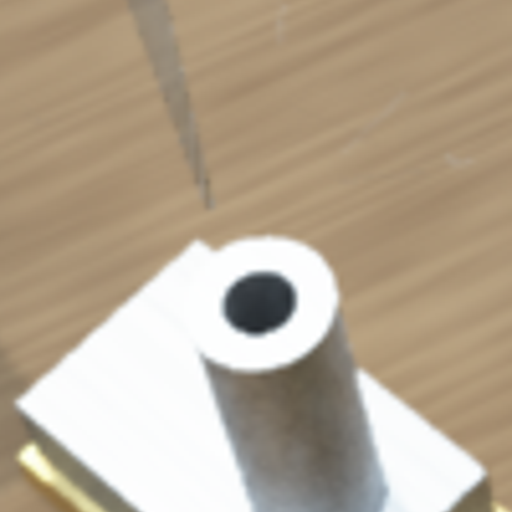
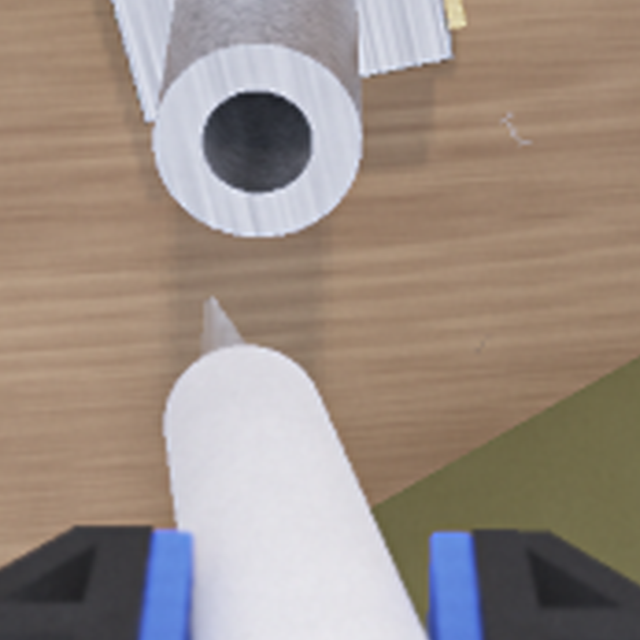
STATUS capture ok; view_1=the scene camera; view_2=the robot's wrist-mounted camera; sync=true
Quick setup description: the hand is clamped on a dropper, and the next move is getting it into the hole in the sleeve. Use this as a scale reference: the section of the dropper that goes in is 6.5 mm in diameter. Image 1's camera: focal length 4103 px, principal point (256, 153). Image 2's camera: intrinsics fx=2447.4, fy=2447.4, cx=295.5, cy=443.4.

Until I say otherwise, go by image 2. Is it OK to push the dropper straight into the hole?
No. Swing the dropper's tail end 4 degrees left and 17 degrees to the far side, pivoting on its leading end. Shift the dropper 3.2 mm right and 3.2 mm to the near side. Then guide it straight in.
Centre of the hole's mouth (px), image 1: (259, 303)
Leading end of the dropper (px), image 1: (210, 207)
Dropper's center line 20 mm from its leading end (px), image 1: (174, 91)
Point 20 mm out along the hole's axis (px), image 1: (235, 225)
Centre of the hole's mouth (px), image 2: (257, 142)
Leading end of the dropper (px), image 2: (211, 305)
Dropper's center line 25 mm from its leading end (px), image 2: (225, 356)
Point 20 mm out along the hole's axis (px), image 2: (252, 224)
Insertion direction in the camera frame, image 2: [0.01, -0.50, 0.87]
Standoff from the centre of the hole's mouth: 31.2 mm
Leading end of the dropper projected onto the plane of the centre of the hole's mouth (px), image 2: (223, 168)
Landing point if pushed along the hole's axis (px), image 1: (248, 330)
